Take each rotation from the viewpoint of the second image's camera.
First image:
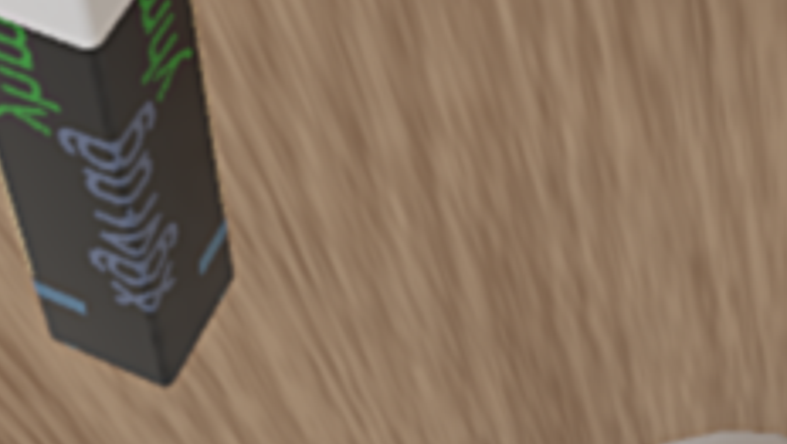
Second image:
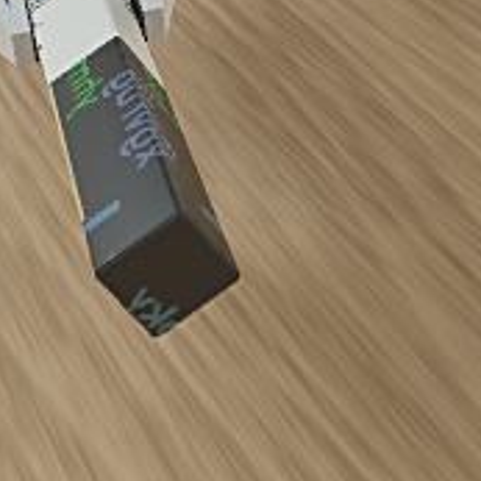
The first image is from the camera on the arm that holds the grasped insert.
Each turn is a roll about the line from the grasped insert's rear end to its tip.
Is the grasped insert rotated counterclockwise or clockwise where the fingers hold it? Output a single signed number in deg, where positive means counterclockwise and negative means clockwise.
28
